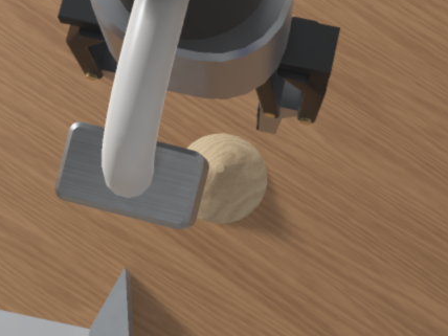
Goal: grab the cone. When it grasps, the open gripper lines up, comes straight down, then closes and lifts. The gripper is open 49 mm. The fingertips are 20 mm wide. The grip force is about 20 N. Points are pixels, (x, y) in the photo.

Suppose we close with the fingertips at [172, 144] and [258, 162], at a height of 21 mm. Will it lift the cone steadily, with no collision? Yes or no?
No
